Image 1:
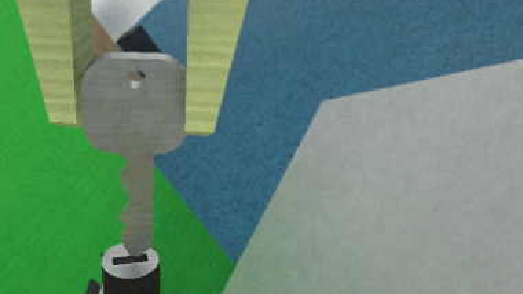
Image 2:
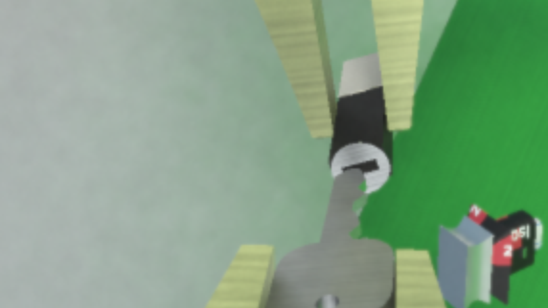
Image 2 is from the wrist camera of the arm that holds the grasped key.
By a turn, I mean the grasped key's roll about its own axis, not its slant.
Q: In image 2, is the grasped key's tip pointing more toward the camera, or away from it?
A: Away
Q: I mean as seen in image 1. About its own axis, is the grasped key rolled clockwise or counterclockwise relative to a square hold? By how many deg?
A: Counterclockwise, 9°
